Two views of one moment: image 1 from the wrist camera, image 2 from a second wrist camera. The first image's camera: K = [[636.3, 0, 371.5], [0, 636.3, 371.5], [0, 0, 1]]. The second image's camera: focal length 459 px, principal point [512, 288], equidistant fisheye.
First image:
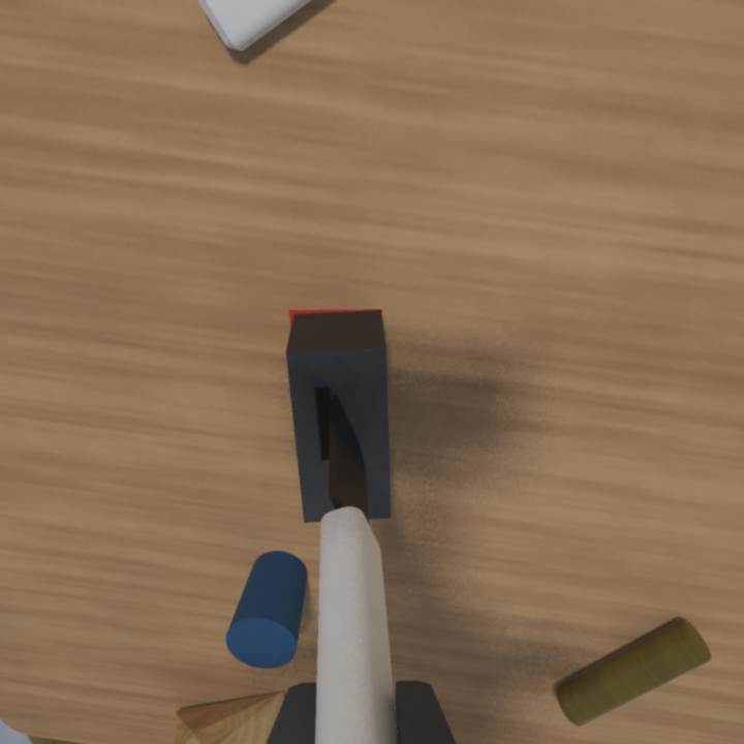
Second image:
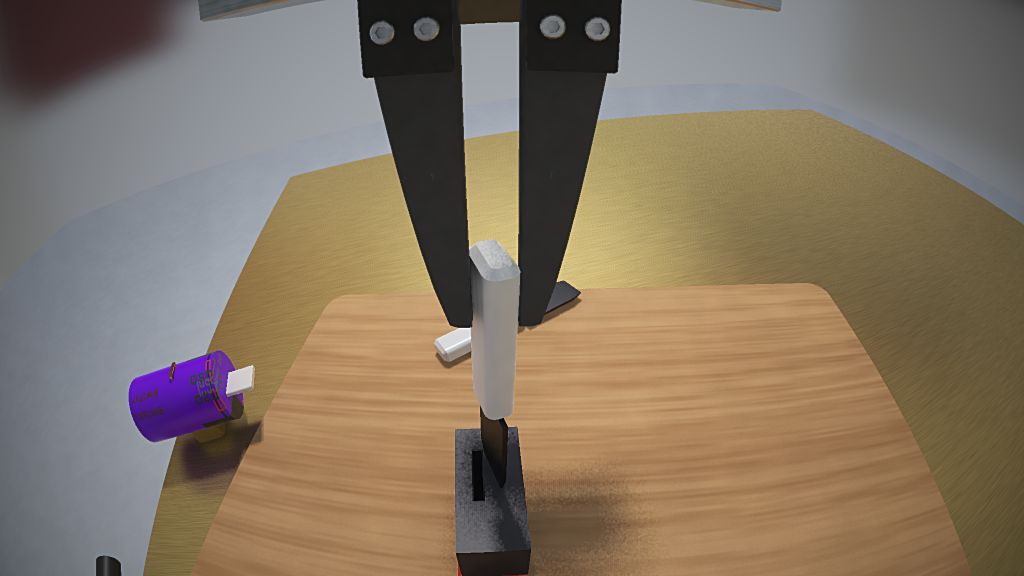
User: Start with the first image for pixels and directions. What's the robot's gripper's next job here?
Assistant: Tilt the held knife's rear end 2 degrees closer to the camera, pivoting on its leading end. Twist it 18 degrees clockwise, as seen from its rear end. Move the held knife 5.8 mm left and 1.9 mm farther from the camera. Then slide it straight in.
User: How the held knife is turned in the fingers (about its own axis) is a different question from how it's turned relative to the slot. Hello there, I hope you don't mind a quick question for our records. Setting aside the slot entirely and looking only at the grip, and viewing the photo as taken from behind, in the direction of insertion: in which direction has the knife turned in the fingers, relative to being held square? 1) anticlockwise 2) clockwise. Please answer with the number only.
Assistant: 1
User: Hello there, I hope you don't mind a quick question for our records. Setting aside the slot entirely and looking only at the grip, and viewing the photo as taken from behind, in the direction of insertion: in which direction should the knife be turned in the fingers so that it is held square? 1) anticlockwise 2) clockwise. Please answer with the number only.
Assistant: 2
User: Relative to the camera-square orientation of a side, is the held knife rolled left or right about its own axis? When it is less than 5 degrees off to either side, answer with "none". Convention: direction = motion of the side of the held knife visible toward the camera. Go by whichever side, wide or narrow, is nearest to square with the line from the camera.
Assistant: left
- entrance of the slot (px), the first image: [325, 425]
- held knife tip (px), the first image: [347, 421]
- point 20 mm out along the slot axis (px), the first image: [323, 468]
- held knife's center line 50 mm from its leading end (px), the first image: [352, 556]
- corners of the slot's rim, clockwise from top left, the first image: [316, 388], [329, 388], [335, 460], [322, 461]
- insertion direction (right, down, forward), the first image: [-0.03, -0.44, 0.90]
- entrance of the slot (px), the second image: [477, 474]
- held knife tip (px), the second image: [493, 469]
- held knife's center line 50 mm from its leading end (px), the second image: [492, 386]
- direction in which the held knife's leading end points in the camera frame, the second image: [-0.03, 0.79, 0.61]
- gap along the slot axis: 0.5 mm
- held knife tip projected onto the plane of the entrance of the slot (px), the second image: [493, 470]
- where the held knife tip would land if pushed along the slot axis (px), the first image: [347, 420]
